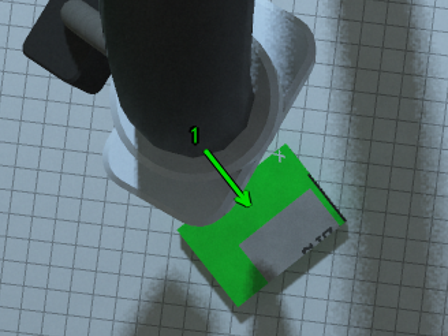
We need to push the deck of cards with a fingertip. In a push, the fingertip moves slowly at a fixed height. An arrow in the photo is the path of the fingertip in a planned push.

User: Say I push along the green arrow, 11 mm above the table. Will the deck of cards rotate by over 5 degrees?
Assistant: No.
